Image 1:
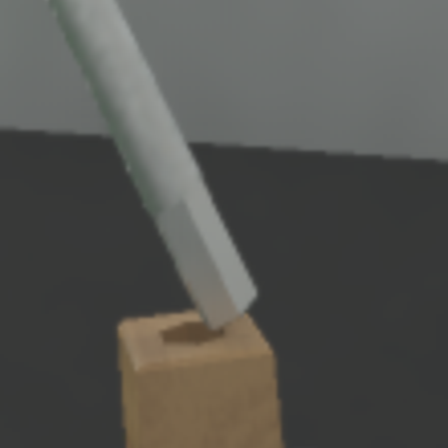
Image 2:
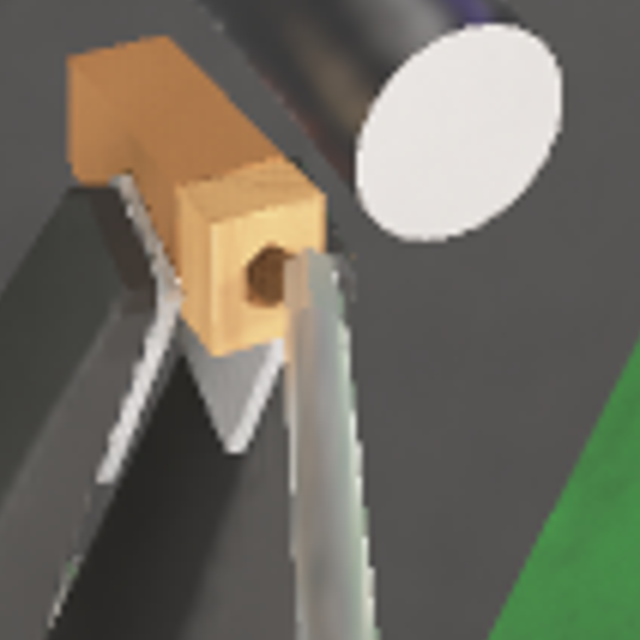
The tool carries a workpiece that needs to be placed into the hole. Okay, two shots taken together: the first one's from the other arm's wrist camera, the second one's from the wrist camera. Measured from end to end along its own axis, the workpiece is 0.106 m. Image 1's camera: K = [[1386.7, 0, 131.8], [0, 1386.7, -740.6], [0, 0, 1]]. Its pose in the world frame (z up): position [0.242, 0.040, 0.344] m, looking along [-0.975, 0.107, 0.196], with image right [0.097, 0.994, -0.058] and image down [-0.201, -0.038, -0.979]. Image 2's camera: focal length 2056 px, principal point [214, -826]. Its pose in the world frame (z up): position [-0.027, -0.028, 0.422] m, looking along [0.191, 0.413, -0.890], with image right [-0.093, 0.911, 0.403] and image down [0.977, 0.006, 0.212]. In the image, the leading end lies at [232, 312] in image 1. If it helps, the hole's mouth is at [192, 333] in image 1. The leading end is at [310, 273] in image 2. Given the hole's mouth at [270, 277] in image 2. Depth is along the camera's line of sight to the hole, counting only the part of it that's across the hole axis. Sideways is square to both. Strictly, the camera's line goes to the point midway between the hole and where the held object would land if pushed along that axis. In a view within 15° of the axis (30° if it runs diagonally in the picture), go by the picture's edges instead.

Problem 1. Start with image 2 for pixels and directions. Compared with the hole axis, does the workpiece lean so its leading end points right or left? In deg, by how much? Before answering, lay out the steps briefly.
Leading end at [310, 273]
30 mm back along its center line: [326, 488]
If it were straight, that would be at [484, 466]
The difference has a component of 135.1 px left
At about 13.73 px/mm, that's 135.1 / 13.73 = 9.8 mm
Its back end leans asin(9.8 / 30) = 19° that way, so its leading end points right
So: 19 degrees right
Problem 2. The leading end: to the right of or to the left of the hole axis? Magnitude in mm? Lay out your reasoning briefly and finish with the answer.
Leading end at [310, 273], hole at [270, 277]
Gap along the axis ≈ 1.1 mm
Pushed straight in, it lands at [305, 267]
Its miss has a component of 33.0 px right
Scale that way ≈ 11.5 px/mm
Offset = 33.0 / 11.5 = 2.9 mm
So: 2.9 mm right
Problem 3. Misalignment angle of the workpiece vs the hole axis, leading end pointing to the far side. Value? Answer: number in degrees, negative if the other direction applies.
16
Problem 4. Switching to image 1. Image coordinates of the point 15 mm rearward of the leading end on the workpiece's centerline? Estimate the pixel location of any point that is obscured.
[147, 137]
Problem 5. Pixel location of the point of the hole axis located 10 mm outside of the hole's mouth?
[182, 196]
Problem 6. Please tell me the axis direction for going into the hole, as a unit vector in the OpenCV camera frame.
[0.08, 0.92, -0.38]
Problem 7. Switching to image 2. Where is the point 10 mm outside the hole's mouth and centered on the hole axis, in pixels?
[320, 335]
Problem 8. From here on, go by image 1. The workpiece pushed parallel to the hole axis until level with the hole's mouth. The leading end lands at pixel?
[233, 327]
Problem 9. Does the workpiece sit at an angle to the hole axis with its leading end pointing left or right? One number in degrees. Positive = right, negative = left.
25
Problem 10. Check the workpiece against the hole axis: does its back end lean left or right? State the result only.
Left
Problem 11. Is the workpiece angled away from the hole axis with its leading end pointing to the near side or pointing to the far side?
Far side
